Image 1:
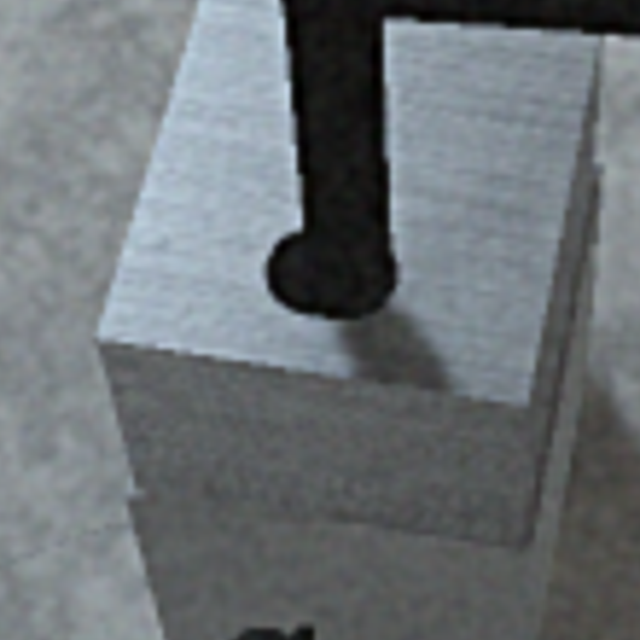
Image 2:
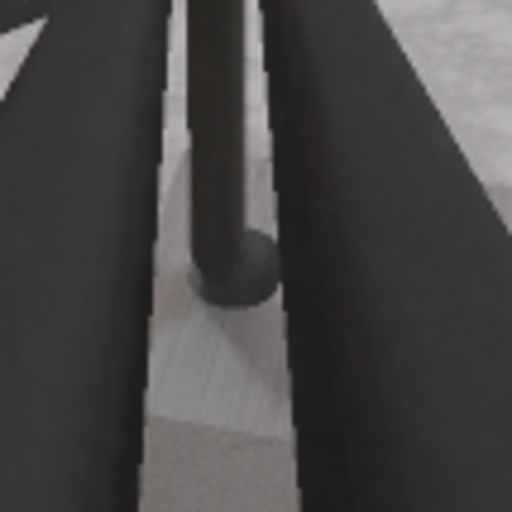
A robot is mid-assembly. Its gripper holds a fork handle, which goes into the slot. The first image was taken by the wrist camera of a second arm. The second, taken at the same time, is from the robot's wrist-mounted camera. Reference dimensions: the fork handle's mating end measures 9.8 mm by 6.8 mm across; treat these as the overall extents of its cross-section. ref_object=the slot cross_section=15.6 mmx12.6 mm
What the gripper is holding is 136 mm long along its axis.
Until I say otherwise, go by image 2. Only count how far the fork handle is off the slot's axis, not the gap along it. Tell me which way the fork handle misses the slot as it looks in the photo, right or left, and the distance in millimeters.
Left, 2.4 millimeters
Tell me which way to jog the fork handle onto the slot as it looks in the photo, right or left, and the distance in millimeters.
Right, 2.4 millimeters
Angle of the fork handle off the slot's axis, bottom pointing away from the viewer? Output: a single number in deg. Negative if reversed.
1
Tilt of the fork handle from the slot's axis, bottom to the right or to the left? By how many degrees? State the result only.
left, 2°
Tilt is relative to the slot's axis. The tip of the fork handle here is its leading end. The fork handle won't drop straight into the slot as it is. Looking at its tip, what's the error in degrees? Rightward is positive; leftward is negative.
-2°
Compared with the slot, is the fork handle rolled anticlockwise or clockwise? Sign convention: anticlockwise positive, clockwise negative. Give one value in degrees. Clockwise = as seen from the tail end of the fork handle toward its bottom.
-1
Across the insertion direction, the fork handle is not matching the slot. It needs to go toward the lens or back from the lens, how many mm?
Back from the lens, 2.2 mm.
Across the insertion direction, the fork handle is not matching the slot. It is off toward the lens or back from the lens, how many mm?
Toward the lens, 2.2 mm.
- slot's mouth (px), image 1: (331, 272)
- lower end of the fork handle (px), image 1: (350, 282)
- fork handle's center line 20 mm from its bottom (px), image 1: (343, 178)
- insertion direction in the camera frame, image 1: [-0.04, 0.52, 0.86]
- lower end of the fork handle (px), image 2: (218, 268)
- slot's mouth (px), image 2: (236, 266)
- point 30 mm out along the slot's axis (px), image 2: (226, 59)
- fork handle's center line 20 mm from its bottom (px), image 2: (217, 131)
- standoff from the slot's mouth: 1.4 mm
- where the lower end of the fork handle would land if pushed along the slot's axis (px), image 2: (219, 278)
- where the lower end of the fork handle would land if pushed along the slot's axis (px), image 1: (351, 288)
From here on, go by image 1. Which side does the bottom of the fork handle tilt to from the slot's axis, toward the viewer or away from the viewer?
toward
